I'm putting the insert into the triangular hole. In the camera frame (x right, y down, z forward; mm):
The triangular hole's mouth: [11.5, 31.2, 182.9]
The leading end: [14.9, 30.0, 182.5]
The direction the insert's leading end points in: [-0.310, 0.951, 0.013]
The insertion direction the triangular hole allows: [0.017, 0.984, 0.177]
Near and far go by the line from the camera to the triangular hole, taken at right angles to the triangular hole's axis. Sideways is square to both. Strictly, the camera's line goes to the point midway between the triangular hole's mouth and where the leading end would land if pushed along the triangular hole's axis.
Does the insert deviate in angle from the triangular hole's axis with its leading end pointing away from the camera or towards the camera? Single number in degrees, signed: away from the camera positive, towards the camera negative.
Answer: -11
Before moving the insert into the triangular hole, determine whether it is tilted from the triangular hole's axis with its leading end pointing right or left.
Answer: Left
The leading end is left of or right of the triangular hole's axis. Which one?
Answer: Right
